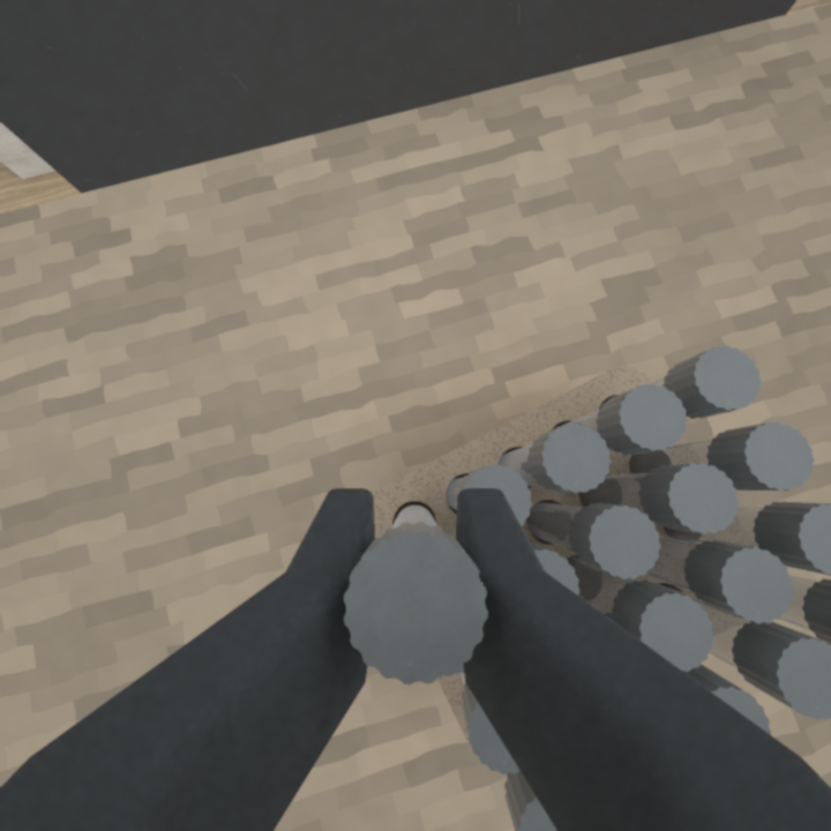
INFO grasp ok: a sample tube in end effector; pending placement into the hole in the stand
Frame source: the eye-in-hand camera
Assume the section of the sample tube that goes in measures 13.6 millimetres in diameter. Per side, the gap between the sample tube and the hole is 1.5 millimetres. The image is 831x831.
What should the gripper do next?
It's lined up and straight, so slide it straight in.
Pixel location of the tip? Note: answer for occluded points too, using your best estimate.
(414, 524)
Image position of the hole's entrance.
(414, 523)
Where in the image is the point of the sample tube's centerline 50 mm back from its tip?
(415, 544)
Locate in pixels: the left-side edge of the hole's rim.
(392, 523)
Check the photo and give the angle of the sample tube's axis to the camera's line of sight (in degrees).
5°
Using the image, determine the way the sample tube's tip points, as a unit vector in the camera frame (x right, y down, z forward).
[0.00, 0.17, 0.99]
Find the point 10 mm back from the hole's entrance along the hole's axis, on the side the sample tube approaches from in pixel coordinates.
(414, 525)
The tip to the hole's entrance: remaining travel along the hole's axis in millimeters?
Can't tell exactly from nearly end-on: probably 1 to 18 mm. A side view would settle it.
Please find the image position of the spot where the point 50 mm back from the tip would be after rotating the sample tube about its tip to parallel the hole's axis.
(414, 543)
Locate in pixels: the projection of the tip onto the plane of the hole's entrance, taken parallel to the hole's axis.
(414, 523)
